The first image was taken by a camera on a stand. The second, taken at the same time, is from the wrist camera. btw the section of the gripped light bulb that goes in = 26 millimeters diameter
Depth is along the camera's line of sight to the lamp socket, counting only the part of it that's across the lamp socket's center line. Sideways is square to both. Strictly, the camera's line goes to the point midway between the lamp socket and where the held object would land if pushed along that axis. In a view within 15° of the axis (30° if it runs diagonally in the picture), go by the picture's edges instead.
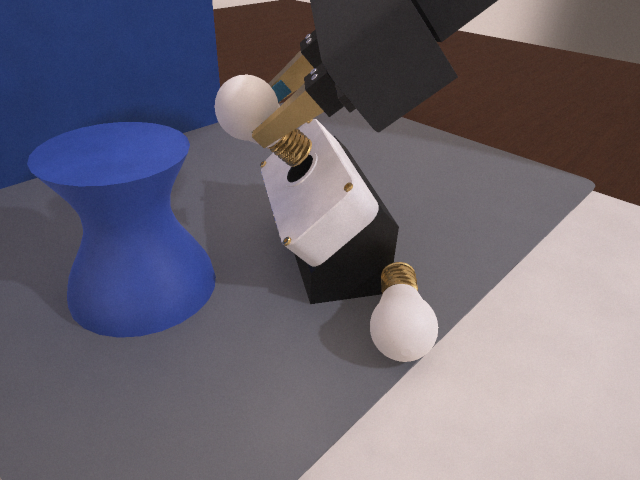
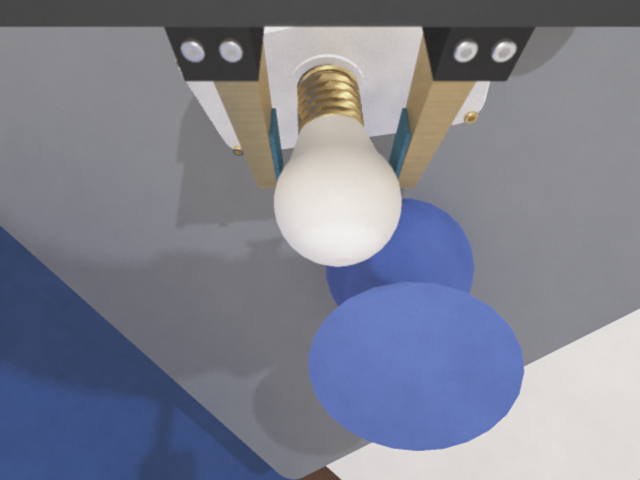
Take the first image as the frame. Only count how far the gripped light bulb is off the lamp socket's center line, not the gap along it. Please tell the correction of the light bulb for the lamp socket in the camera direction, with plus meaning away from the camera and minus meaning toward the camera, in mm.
+4 mm
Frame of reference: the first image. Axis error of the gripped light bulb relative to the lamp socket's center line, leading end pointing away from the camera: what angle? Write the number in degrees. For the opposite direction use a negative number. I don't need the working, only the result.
2
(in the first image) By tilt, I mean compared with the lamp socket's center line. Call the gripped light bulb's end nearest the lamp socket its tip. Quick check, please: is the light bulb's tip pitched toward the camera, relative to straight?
No
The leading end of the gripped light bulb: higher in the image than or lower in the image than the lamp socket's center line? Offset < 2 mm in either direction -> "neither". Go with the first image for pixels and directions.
higher
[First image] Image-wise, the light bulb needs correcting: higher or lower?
Lower
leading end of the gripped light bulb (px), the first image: [300, 153]
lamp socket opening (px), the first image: [299, 168]
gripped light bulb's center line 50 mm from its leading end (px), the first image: [251, 111]
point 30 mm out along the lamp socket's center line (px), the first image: [272, 143]
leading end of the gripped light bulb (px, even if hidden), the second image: [327, 89]
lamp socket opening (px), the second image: [326, 90]
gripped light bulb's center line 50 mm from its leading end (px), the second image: [336, 193]
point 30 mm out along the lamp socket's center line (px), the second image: [327, 142]
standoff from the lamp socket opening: 10 mm
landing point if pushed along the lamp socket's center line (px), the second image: [327, 72]
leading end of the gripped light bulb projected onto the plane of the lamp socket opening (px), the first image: [308, 161]
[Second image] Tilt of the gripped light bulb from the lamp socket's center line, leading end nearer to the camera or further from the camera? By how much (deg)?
nearer, 2 degrees
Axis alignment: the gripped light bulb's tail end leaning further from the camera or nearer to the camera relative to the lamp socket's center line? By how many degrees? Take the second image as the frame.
further, 2 degrees
